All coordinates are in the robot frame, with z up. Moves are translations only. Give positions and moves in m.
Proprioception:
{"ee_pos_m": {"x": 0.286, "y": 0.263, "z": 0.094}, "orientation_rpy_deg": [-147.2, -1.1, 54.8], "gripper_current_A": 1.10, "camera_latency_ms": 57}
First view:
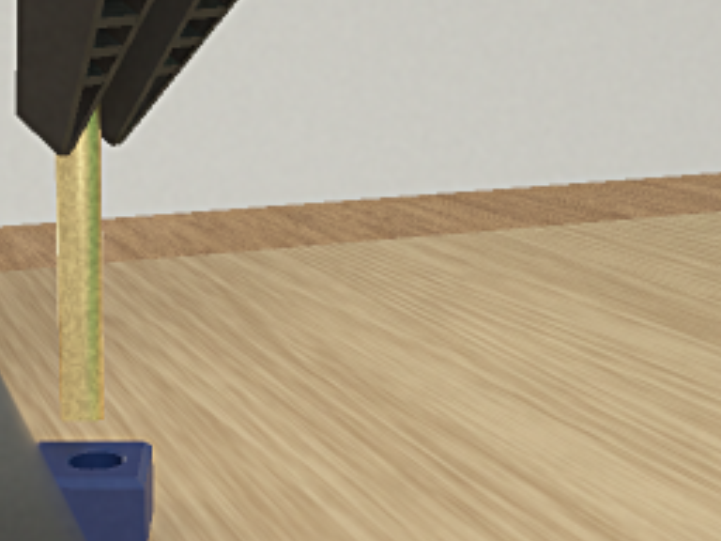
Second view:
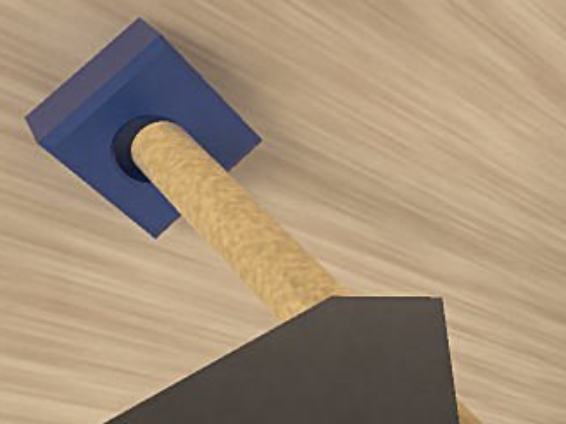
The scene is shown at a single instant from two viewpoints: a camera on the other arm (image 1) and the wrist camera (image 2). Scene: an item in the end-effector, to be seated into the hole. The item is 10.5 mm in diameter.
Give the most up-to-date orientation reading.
[-147.2, -1.1, 54.8]

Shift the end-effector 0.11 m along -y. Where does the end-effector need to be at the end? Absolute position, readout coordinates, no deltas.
{"x": 0.286, "y": 0.153, "z": 0.094}
